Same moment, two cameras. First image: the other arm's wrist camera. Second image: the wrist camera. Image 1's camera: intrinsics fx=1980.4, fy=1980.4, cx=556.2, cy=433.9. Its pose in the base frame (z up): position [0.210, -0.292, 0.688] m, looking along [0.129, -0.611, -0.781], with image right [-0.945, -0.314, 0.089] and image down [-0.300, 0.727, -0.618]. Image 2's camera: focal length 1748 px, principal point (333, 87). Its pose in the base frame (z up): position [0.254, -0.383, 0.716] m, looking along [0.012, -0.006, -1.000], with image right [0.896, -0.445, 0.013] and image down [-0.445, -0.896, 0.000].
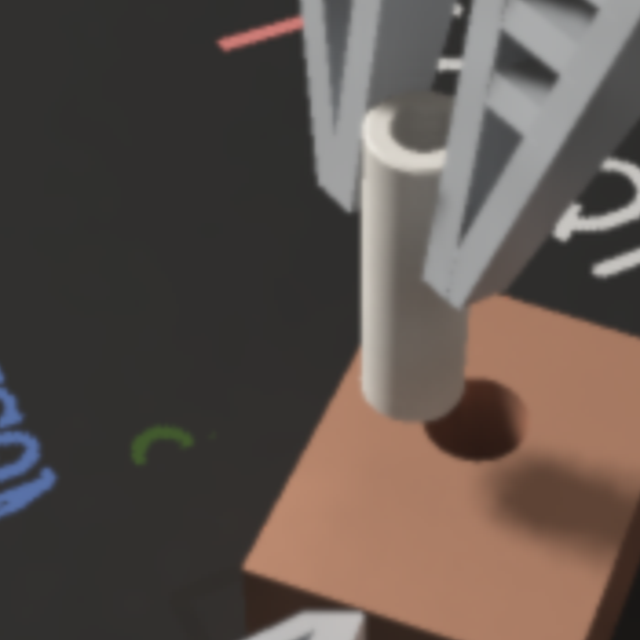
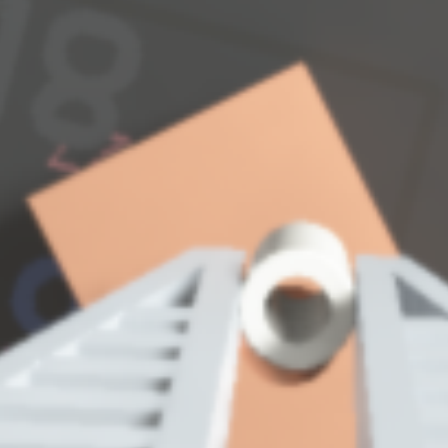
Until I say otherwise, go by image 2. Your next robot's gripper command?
Shift the held object 1.1 mm left and 7.4 mm toward the bottom of the picture. Then push it straight in.
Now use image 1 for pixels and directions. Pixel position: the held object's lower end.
(412, 382)
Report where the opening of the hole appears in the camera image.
(476, 419)
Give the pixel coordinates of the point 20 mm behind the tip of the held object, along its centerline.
(419, 223)
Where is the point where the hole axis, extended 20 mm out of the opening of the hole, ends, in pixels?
(489, 273)
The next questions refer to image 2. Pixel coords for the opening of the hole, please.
(288, 335)
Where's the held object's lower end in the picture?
(299, 270)
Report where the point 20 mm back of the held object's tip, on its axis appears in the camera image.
(298, 294)
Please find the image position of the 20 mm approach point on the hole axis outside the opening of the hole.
(286, 368)
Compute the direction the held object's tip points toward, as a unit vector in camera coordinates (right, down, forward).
[-0.01, 0.01, 1.00]
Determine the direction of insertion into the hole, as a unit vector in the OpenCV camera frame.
[-0.01, 0.00, 1.00]
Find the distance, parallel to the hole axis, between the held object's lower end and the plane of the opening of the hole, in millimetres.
10.2 mm
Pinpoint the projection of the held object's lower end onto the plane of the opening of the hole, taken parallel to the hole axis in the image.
(300, 259)
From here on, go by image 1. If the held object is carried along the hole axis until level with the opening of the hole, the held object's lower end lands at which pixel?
(409, 453)
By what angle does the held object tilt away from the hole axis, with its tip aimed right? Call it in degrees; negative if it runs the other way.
0.3
